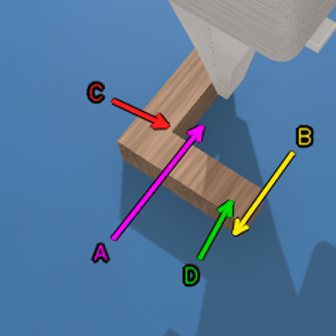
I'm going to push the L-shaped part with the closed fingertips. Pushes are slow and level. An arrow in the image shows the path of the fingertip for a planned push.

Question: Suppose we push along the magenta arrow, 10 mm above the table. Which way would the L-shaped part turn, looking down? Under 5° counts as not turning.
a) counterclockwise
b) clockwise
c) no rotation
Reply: c
